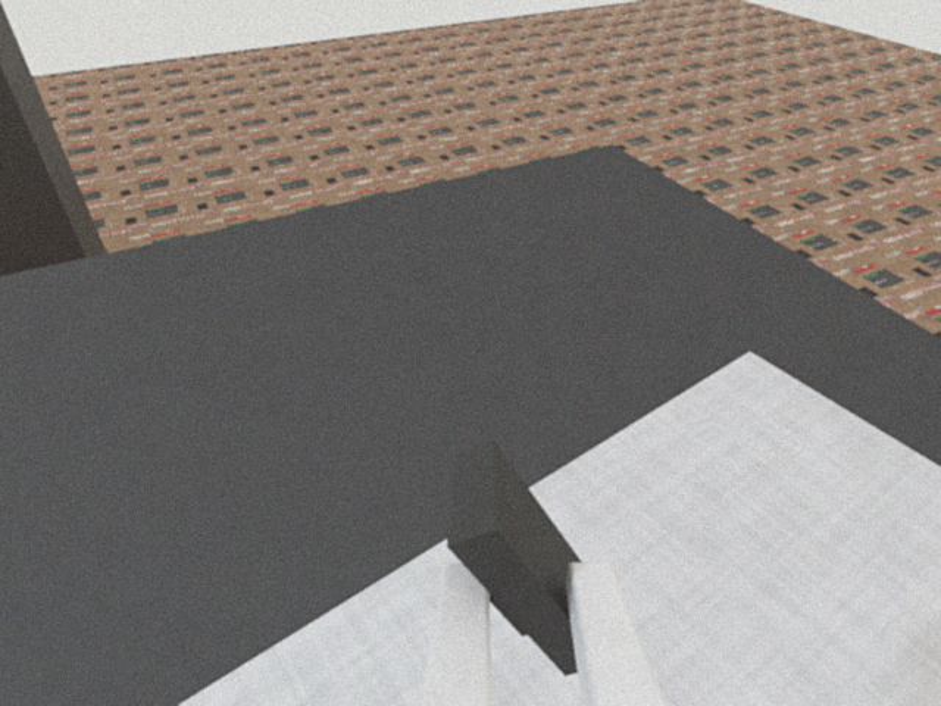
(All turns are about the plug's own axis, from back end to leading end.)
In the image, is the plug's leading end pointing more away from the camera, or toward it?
away
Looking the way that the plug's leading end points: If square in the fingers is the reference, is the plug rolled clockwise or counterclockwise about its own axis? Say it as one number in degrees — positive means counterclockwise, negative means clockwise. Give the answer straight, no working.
29
